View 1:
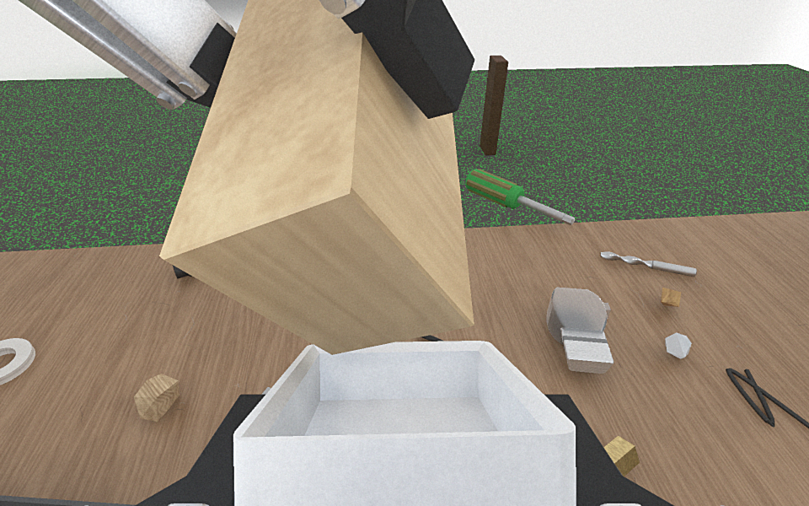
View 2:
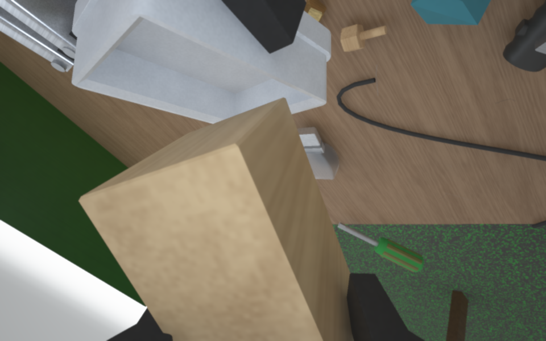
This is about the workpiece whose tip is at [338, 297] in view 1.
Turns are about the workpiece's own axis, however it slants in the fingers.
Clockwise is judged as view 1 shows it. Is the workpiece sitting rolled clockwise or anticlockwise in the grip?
clockwise
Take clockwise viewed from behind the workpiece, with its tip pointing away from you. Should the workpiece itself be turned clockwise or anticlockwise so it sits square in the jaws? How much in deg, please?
clockwise, 11 deg
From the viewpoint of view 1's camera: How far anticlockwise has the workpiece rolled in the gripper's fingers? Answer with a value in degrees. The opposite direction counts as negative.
-11
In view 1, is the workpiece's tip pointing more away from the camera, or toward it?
toward
